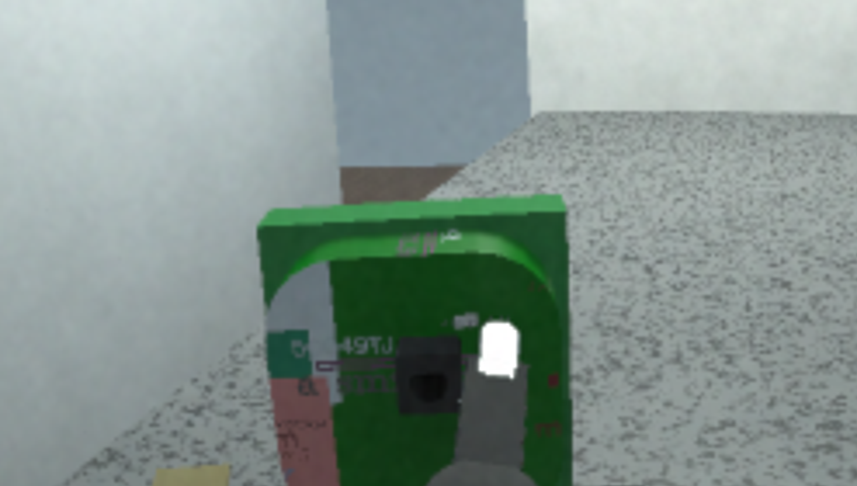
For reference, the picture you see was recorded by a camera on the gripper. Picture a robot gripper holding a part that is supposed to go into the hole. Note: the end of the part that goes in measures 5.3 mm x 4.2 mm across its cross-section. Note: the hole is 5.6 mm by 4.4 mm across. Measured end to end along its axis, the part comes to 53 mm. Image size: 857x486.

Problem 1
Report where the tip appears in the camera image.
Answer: [500, 328]

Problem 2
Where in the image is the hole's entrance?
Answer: [428, 384]

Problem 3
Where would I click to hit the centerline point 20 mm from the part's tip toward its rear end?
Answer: [492, 419]

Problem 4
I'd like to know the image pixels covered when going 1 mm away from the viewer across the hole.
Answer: 6.5

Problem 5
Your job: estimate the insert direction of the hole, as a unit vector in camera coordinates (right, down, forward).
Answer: [0.03, -0.31, 0.95]

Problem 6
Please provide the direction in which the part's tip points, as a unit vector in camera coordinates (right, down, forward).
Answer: [0.09, -0.54, 0.84]

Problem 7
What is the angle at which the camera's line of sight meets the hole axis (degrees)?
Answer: 23°

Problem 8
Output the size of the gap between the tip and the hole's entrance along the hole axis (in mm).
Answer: 1 mm

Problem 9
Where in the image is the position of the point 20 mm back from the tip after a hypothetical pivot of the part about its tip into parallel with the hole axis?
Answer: [503, 383]

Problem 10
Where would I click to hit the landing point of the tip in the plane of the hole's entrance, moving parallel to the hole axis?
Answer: [500, 325]

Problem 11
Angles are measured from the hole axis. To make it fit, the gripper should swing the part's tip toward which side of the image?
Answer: Left

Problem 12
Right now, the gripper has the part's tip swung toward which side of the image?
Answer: Right

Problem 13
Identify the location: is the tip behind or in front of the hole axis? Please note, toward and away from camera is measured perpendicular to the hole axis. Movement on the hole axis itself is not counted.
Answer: in front

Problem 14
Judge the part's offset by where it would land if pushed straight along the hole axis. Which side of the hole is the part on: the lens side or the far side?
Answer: the lens side

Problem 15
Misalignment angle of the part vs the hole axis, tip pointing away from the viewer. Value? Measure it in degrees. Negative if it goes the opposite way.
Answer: -15

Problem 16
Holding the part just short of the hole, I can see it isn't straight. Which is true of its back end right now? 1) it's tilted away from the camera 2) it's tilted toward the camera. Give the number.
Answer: 1

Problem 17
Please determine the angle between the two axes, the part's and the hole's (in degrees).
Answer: 15°
